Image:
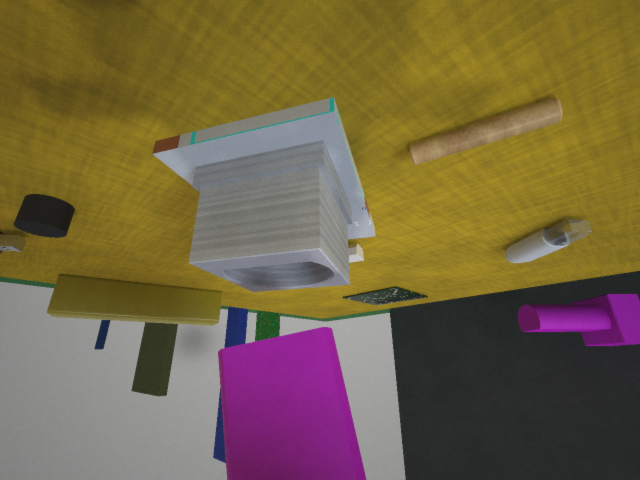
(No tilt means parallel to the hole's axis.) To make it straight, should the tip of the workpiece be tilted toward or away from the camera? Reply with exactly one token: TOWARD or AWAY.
TOWARD

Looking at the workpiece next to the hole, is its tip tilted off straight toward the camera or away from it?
Its tip is tilted off away from the camera.

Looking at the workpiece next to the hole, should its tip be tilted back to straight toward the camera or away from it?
Its tip should be tilted back toward the camera.

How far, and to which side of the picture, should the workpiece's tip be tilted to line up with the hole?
11.3° to the right

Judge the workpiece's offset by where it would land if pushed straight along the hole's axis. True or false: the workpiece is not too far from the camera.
True

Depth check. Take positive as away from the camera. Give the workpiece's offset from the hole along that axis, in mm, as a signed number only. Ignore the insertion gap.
-4

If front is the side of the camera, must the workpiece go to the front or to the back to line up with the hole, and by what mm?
To the back, 4 mm.
